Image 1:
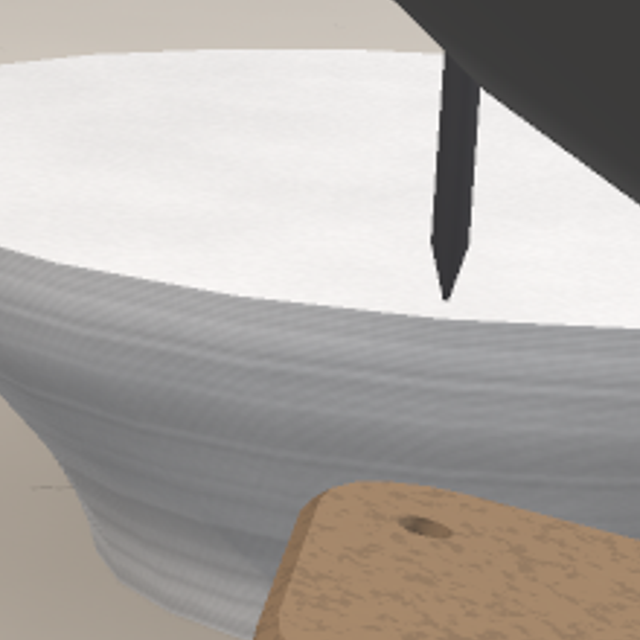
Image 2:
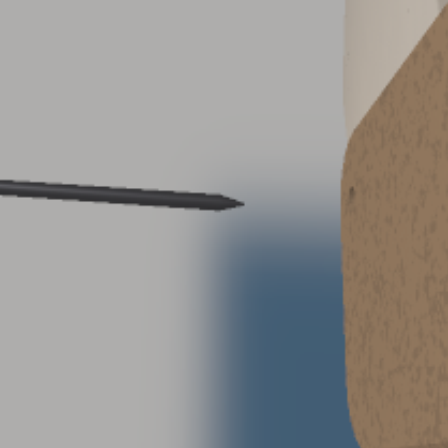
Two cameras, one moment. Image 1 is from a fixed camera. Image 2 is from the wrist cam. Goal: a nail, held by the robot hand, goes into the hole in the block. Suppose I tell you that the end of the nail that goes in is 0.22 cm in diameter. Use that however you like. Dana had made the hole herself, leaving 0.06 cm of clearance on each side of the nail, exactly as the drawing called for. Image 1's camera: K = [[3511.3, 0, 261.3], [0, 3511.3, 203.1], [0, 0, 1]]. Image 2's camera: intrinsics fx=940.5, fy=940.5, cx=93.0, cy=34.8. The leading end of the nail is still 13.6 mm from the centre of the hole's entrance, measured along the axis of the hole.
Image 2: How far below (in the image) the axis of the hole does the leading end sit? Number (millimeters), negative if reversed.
2
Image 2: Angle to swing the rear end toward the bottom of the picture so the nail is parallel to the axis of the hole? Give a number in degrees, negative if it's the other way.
0
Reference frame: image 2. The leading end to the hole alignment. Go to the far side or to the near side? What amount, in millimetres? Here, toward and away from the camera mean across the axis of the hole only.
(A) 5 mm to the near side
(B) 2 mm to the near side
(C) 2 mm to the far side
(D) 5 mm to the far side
B
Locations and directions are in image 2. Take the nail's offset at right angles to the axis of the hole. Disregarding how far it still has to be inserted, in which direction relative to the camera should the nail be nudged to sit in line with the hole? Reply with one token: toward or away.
toward
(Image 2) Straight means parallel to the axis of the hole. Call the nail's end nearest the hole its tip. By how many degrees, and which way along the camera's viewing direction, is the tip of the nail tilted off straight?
11° toward the camera
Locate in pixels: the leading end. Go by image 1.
[445, 300]
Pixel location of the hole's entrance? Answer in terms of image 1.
[424, 527]
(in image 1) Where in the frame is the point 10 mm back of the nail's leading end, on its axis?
[458, 127]
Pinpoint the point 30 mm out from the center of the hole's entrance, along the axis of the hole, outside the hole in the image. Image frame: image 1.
[555, 32]
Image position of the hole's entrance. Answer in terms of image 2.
[351, 200]
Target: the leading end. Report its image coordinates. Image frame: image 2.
[244, 204]
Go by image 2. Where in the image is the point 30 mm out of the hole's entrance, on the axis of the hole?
[122, 182]
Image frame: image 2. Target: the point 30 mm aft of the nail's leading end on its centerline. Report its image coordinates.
[27, 189]
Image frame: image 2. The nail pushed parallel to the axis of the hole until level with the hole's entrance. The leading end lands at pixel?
[347, 212]
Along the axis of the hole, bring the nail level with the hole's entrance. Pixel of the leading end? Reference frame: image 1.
[387, 522]
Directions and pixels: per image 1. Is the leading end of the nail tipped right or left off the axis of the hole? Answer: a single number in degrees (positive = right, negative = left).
10
